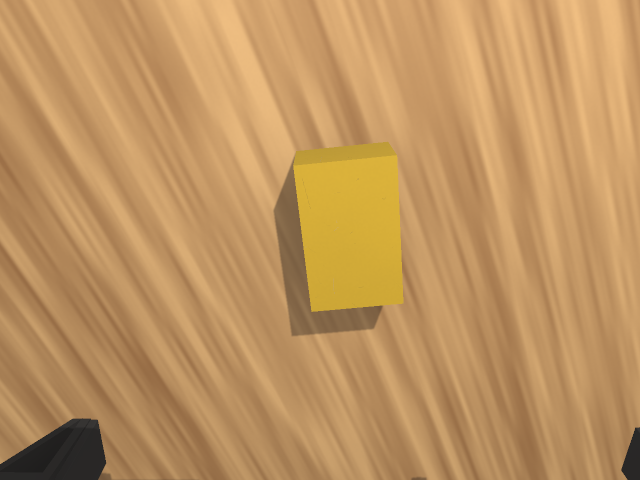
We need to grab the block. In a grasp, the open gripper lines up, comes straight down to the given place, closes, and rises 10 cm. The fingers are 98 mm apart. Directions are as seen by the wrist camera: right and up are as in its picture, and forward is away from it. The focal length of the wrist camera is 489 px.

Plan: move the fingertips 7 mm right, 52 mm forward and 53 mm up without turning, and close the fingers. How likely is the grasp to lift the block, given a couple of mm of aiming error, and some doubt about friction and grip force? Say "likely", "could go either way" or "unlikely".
likely

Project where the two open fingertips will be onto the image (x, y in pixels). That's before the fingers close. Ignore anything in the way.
(206, 185) and (540, 191)
